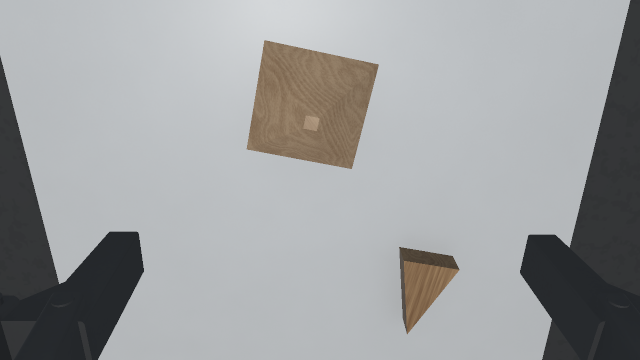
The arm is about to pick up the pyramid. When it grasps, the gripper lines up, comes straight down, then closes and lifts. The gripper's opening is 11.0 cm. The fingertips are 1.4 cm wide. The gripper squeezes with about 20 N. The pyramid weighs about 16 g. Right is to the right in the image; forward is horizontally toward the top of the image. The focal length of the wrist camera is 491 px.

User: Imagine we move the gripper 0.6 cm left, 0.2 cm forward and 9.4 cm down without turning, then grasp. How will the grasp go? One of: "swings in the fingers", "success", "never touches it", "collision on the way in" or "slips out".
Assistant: slips out

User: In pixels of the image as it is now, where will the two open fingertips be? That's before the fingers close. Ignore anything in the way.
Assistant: (190, 136) and (429, 140)
